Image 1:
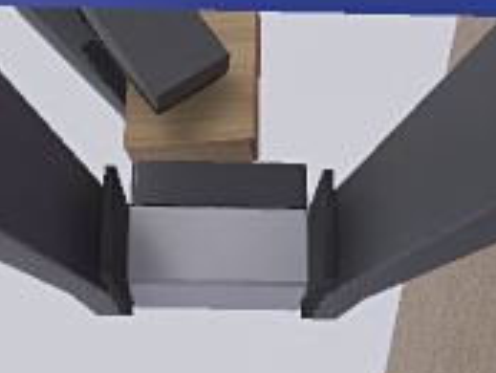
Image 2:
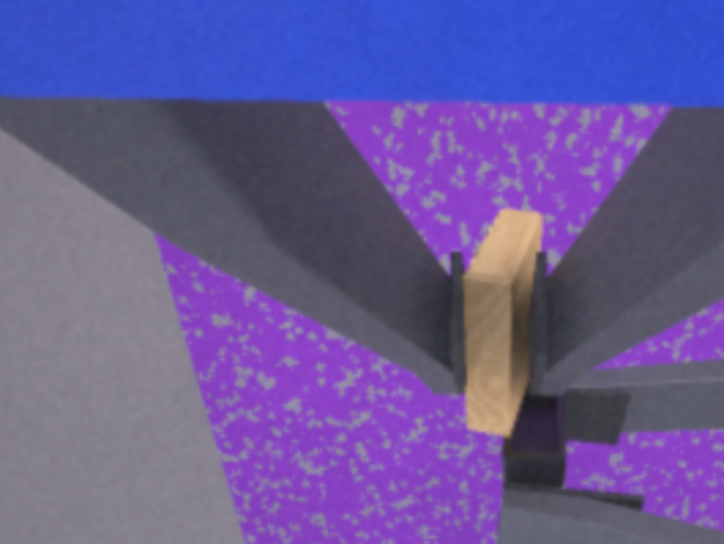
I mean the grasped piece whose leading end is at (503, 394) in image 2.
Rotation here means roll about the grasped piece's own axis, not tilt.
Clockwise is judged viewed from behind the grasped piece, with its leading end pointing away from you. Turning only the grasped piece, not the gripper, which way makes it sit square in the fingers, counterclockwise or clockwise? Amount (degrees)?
counterclockwise, 14°
